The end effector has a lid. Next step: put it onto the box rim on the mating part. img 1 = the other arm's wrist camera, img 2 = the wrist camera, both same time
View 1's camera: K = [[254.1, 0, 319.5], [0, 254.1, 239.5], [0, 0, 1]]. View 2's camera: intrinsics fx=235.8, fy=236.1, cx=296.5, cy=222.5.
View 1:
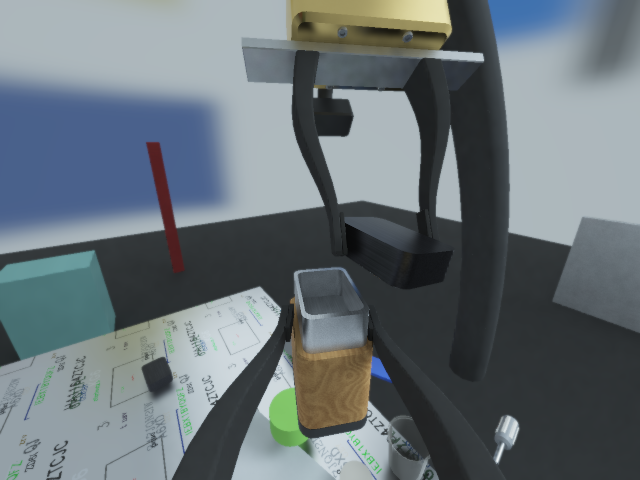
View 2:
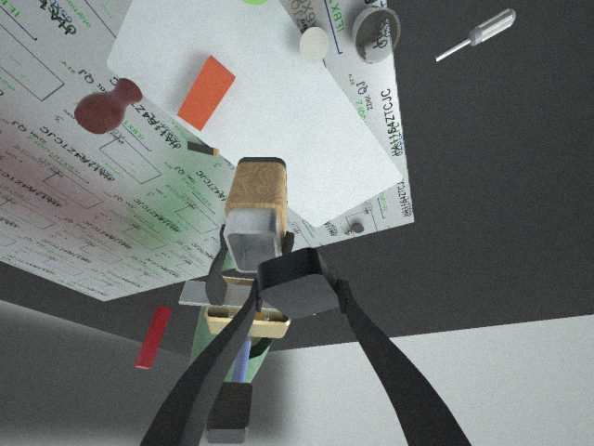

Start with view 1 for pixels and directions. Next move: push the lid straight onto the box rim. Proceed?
No. Tilt the lid's back end 8.9 degrees left and 2.4 degrees towards the camera, pivoting on its leading end. Roll it 21.5 degrees clockwise, as seen from its back end. Shift the lid 28.2 mm left and 8.3 mm towards the camera. Then push it straight on.
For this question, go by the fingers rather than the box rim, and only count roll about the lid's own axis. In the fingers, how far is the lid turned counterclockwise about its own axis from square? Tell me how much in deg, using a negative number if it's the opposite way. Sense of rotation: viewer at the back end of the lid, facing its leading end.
22.4
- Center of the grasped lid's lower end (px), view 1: (383, 261)
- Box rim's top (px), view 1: (327, 288)
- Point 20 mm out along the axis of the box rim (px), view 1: (327, 252)
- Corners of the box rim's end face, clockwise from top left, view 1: (293, 270), (343, 266), (372, 312), (302, 320)
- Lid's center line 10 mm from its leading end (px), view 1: (388, 242)
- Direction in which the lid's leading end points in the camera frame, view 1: [-0.16, 0.94, 0.31]
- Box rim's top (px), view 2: (254, 254)
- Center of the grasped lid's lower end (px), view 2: (299, 274)
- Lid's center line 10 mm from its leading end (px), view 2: (302, 290)
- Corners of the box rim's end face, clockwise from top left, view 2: (221, 230), (275, 230), (279, 272), (236, 272)
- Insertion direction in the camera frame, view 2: [0.01, -0.75, 0.66]
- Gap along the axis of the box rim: 13.9 mm
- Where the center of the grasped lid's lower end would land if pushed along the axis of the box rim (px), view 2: (299, 255)
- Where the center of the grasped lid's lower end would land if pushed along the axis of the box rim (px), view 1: (381, 284)
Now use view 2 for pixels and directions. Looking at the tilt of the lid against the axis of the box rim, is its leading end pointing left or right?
Left
